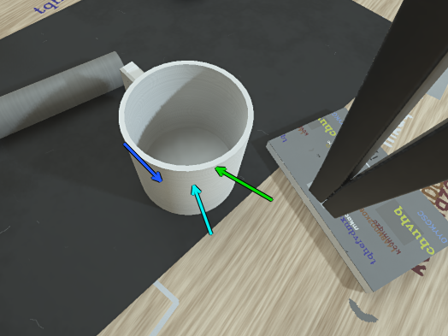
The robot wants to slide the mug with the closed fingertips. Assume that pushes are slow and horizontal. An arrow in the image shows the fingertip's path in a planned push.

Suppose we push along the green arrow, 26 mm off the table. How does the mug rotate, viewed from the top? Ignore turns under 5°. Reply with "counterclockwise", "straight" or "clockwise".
straight
